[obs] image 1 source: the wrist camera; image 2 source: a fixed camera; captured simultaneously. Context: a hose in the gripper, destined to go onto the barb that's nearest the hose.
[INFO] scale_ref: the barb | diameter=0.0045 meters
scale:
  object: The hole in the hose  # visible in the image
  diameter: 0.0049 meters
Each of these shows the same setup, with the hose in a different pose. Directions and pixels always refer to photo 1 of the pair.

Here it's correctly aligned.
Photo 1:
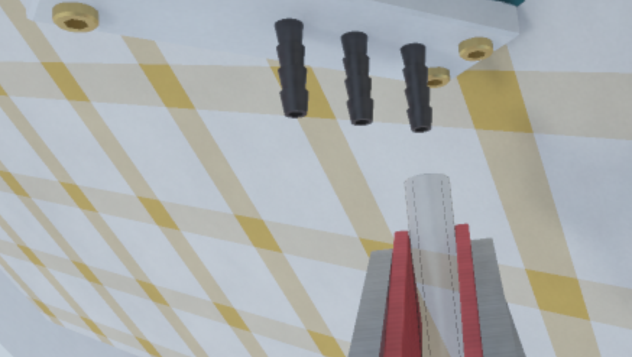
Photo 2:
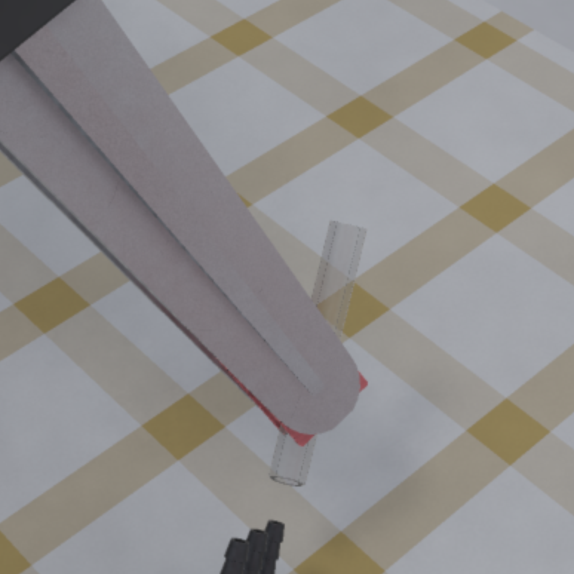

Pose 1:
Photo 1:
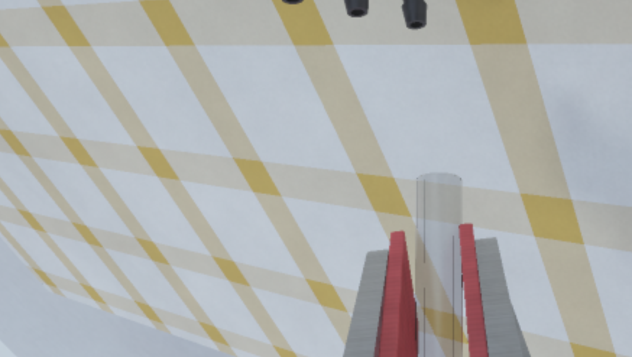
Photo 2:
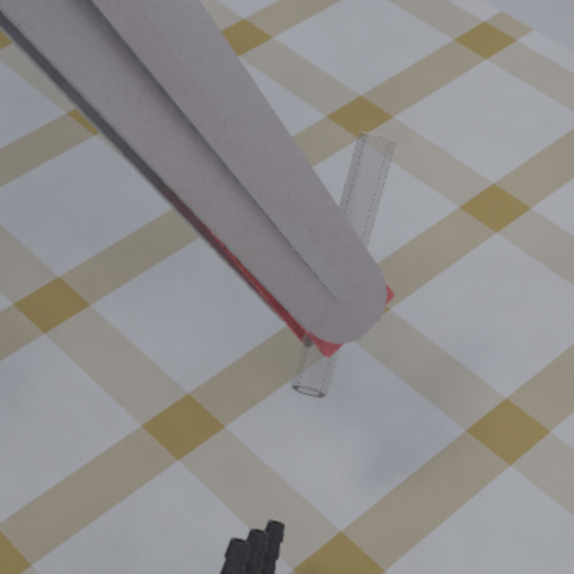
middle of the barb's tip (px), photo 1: (416, 24)
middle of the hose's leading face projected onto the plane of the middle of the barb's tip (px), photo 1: (422, 25)
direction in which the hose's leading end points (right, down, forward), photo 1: [0.00, -0.99, 0.17]

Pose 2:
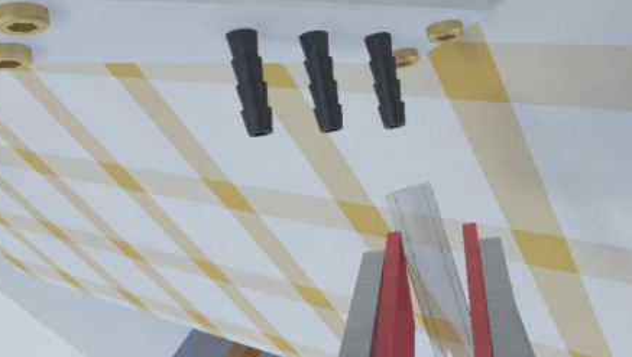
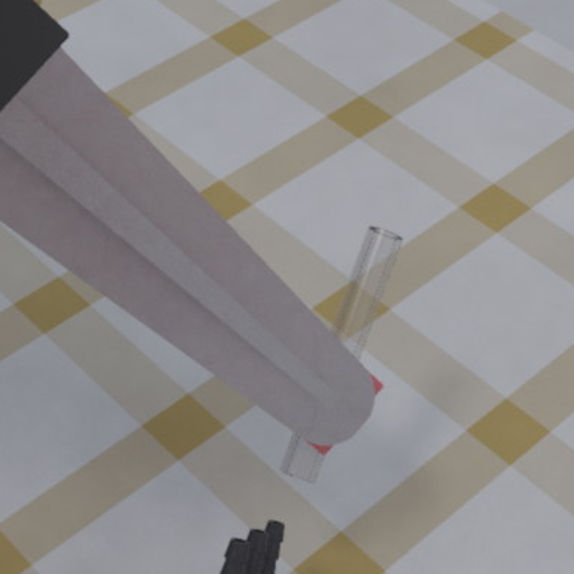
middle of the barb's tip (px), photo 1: (395, 126)
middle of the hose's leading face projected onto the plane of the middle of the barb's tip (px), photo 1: (395, 128)
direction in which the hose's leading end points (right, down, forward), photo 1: [-0.28, -0.95, -0.15]

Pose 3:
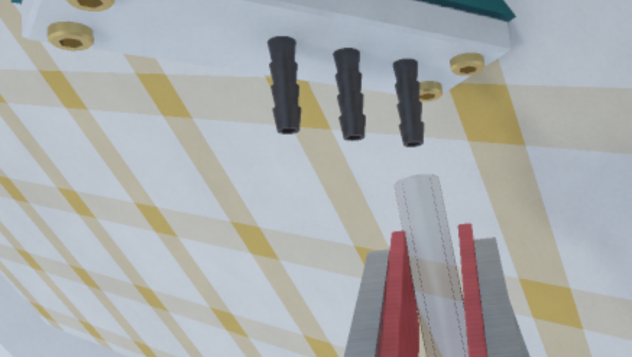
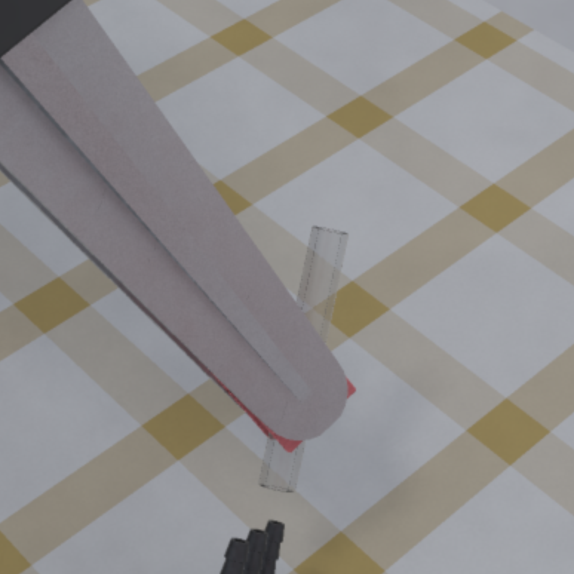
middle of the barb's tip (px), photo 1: (413, 144)
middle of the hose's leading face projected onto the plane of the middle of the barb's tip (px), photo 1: (412, 141)
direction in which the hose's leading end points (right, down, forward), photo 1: [-0.19, -0.97, 0.16]
